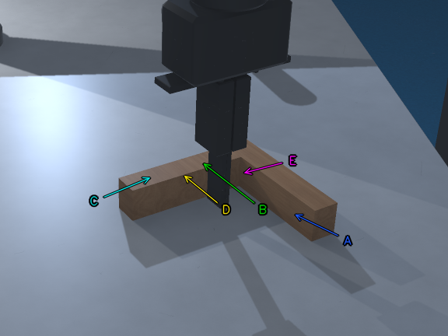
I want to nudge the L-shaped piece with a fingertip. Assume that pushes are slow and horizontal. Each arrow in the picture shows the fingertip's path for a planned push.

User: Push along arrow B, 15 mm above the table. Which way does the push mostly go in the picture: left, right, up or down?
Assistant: left

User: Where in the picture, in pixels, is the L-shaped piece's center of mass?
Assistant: (231, 185)

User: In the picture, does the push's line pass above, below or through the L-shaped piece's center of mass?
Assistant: Through it

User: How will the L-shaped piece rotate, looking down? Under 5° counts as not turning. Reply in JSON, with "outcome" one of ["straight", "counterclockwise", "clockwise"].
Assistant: {"outcome": "straight"}
